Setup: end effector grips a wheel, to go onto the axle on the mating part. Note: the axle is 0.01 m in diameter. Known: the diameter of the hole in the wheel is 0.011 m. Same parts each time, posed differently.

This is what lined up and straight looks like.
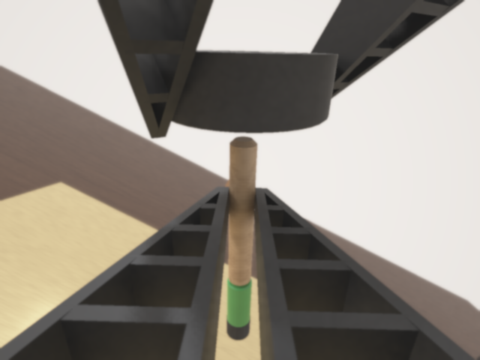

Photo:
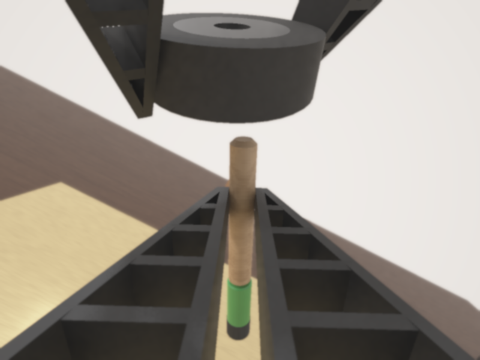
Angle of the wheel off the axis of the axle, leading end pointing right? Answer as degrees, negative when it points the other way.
-1
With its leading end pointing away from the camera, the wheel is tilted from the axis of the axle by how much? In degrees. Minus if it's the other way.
12

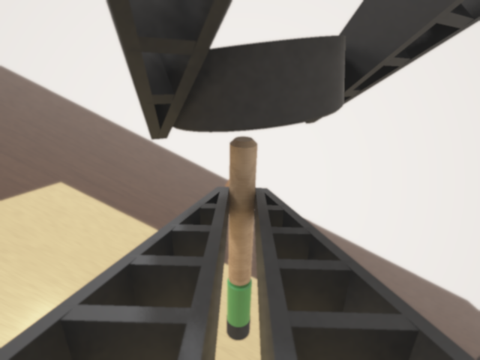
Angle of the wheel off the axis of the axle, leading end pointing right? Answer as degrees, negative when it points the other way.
8
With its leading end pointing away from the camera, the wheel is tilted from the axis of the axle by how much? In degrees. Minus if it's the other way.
-2

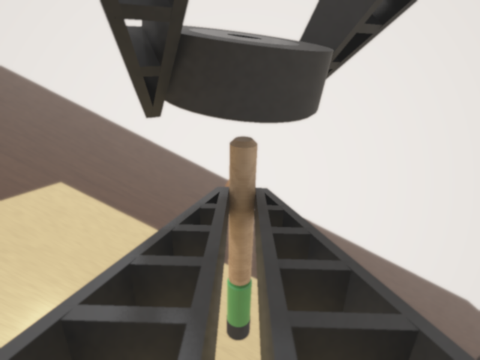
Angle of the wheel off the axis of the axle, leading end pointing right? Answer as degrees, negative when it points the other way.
-6
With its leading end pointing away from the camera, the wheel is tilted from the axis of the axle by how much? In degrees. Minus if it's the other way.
5

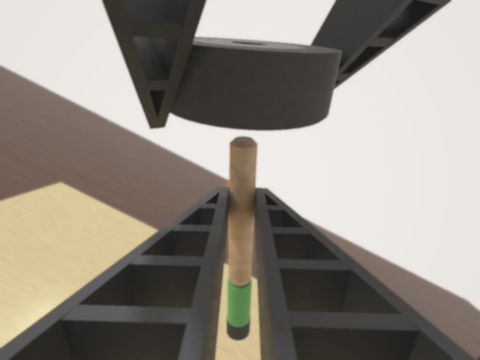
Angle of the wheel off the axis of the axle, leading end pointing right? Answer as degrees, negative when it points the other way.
-2
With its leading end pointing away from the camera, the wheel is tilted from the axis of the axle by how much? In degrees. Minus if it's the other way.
3

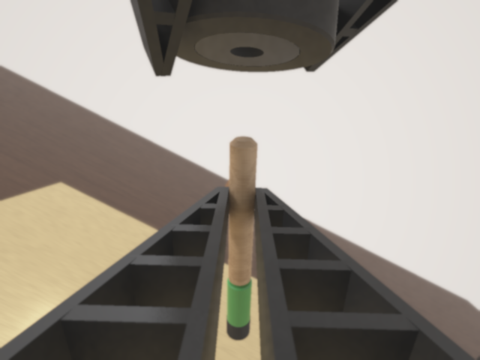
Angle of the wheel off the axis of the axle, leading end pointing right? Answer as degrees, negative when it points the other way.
-1
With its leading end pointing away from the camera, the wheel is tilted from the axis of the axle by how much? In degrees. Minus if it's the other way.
-17
